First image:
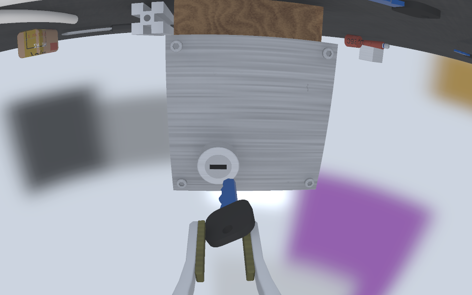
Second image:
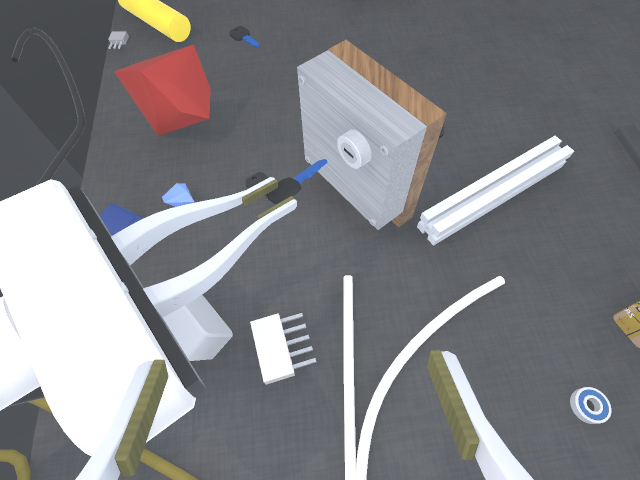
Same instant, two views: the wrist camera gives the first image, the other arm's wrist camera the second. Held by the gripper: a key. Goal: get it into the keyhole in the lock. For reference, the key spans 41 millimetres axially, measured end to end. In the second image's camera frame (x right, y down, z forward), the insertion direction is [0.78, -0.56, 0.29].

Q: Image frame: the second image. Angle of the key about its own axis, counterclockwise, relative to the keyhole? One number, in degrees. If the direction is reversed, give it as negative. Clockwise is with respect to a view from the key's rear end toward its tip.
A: 29
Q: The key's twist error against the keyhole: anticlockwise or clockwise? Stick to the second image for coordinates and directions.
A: The twist error is anticlockwise.
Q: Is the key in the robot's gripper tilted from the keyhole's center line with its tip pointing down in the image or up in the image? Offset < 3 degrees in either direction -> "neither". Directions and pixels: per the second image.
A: neither
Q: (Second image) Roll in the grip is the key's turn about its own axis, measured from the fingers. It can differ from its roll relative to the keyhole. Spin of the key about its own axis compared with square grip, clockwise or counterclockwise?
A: counterclockwise
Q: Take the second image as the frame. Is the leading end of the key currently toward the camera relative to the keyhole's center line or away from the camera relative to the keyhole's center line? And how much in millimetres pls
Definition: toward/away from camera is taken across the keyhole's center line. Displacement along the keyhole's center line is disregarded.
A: away, 2.2 mm
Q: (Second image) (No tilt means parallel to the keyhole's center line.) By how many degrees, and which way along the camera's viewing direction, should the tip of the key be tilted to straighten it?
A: 3° away from the camera
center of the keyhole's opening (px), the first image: (218, 166)
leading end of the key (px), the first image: (226, 181)
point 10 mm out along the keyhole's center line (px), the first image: (218, 176)
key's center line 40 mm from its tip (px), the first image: (229, 236)
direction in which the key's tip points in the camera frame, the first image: [-0.06, -0.36, 0.93]
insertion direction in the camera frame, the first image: [-0.06, -0.41, 0.91]
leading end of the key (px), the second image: (326, 160)
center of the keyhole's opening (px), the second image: (348, 153)
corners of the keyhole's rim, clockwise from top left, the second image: (343, 147), (353, 155), (353, 158), (343, 150)
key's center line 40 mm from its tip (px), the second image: (271, 198)
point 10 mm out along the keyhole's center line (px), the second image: (335, 161)
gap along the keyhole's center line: 13.9 mm
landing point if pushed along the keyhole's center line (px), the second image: (344, 149)
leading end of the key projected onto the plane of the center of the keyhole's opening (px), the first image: (226, 166)
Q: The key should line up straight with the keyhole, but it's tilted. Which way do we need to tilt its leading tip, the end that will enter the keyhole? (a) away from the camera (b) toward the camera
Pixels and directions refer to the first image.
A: b
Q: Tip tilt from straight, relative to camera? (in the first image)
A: 3° away from the camera.
